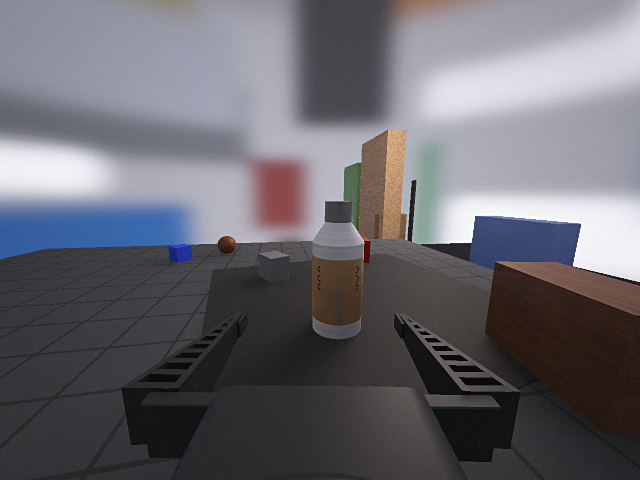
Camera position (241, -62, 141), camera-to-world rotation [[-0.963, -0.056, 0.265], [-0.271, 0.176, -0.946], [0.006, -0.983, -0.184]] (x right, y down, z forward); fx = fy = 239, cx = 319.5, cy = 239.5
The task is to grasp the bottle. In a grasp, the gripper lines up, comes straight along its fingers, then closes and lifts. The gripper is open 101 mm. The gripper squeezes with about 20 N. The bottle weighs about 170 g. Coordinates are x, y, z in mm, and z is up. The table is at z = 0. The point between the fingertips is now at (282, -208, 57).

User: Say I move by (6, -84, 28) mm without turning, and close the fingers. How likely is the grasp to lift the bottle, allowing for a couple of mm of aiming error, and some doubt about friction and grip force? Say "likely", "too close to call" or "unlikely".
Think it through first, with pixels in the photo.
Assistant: Open fingertips: (287, 251) and (387, 252)
Their height above the table: 85 mm
Way in: clear.
The fingers overlap it by 19 mm from their tips.
Width at the pads: 50 mm
Once gripped, the pads press on it about 15° from head-on.
Weight: about 170 g
Center of mass: (337, 275)
The pads can hold that.
Answer: likely

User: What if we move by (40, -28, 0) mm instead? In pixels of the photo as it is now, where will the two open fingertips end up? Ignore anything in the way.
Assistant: (223, 295) and (343, 296)

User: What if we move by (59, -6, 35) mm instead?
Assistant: (180, 260) and (314, 261)
